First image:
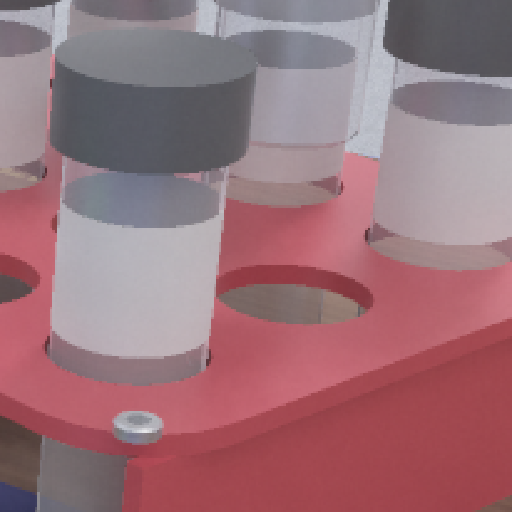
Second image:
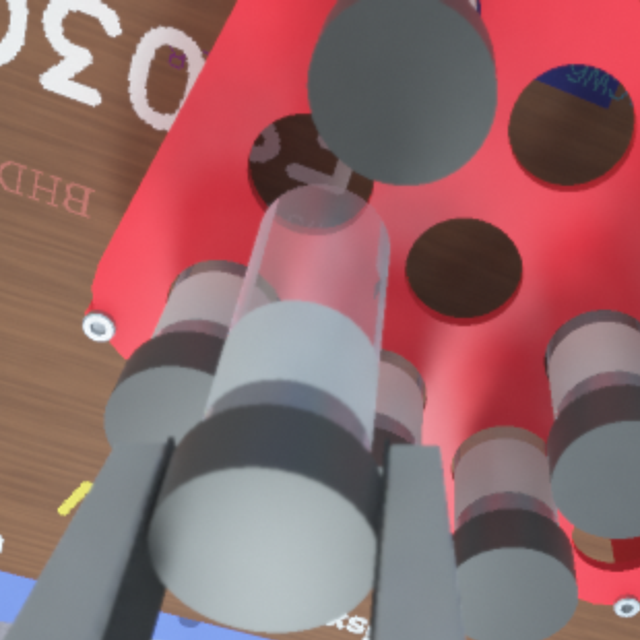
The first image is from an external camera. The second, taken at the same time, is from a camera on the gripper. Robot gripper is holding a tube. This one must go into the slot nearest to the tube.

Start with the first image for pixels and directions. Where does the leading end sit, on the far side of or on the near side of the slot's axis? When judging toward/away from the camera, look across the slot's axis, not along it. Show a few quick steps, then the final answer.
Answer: The first image: leading end at (281, 130), slot at (292, 293)
The second image: leading end at (325, 243), slot at (310, 176)
Let g be the gap along the axis, d the offset away from the first image's camera, and s the offset to the right in the first image
s ≈ -4.5 mm
In the first image it looks 22.8 mm out along the axis: 0.93 g + 0.37 d = 22.8
In the second image it looks 9.5 mm out along the axis: 0.39 g + 0.85 d + 0.37 s = 9.5
Solving: g = 23.6 mm, d = 2.3 mm
=> far side

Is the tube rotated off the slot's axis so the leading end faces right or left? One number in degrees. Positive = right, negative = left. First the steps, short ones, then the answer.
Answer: Leading end at (281, 130)
10 mm back along its center line: (290, 60)
If it were straight, that would be at (289, 61)
The difference has a component of 0.3 px right
At about 7.31 px/mm, that's 0.3 / 7.31 = 0.0 mm
Its rear end leans asin(0.0 / 10) = 0° that way
=> 0
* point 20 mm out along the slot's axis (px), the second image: (298, 222)
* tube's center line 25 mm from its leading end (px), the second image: (309, 323)
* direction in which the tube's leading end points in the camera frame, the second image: [-0.02, -0.65, 0.76]
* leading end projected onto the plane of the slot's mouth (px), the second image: (337, 187)
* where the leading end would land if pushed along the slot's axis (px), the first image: (261, 284)
